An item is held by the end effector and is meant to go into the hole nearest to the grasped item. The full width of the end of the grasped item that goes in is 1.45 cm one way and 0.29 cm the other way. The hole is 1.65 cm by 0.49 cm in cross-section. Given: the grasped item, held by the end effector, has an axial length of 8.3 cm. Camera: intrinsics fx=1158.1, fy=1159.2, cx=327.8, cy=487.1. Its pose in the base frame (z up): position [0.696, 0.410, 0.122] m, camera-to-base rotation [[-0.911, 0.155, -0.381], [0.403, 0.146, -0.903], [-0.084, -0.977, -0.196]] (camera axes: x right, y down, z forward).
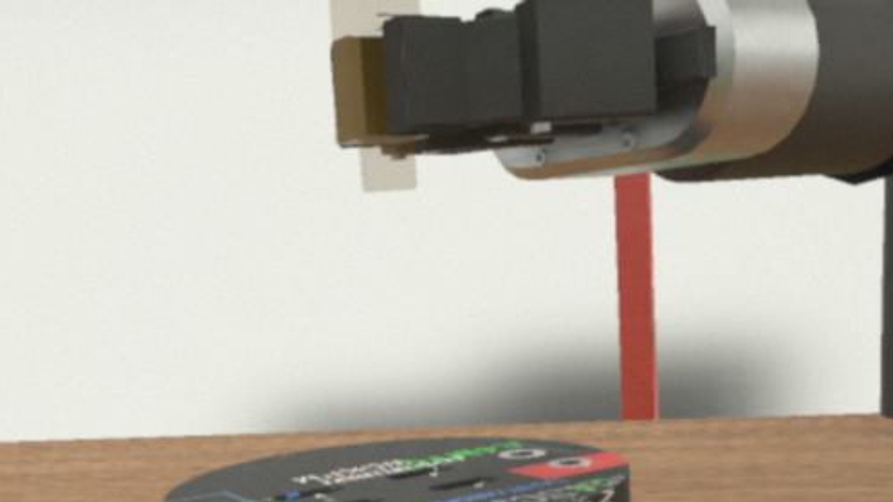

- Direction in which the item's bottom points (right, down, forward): [0.10, 0.98, 0.17]
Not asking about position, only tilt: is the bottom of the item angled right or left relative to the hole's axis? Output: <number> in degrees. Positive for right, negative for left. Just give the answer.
1
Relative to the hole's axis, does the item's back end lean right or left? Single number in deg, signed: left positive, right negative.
1
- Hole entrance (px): x=420, y=472
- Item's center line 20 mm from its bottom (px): x=382, y=103
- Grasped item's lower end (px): x=390, y=190
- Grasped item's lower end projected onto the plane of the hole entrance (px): x=410, y=471
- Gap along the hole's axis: 0.069 m
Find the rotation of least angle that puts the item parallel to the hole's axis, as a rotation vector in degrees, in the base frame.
[-2, 0, 0]
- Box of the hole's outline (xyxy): [386, 466, 453, 479]
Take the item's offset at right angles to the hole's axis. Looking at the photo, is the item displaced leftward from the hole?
Yes
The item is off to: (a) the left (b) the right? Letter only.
a
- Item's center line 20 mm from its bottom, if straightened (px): x=384, y=103
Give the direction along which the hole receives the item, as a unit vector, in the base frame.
[0.00, 0.00, -1.00]
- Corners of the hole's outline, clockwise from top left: x=386, y=476, x=442, y=466, x=453, y=468, x=396, y=479
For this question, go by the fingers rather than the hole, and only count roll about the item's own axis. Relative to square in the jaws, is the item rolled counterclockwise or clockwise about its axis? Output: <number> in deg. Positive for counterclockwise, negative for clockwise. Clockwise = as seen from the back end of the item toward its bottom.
-1
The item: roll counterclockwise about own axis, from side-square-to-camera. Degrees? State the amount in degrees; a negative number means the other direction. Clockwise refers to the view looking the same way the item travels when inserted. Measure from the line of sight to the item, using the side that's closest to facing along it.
32
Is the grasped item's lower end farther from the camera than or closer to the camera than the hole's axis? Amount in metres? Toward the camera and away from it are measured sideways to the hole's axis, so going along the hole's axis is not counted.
Unclear from this view: probably between 0.004 m closer and 0.006 m farther. I'd look again from closer, or from another side.
